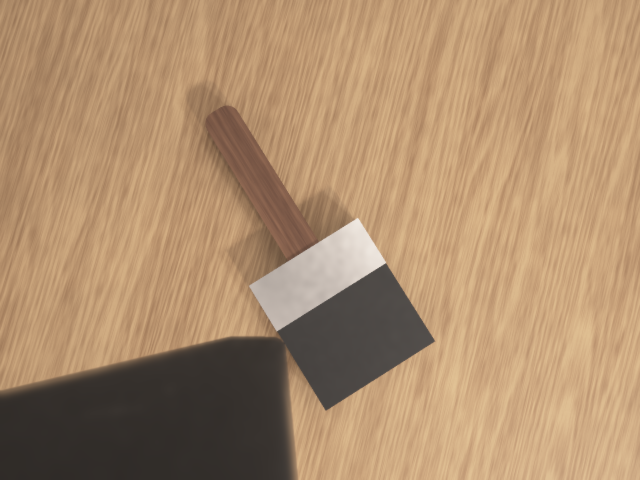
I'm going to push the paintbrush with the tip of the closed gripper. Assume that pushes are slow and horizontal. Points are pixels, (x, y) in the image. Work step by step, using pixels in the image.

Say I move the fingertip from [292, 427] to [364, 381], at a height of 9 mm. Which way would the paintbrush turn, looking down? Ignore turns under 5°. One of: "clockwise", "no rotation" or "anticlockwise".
Center of mass: [315, 270]
Looking along the push, its line passes 59 mm right of the center of mass.
Pushing on the right turns it counterclockwise.
Answer: anticlockwise
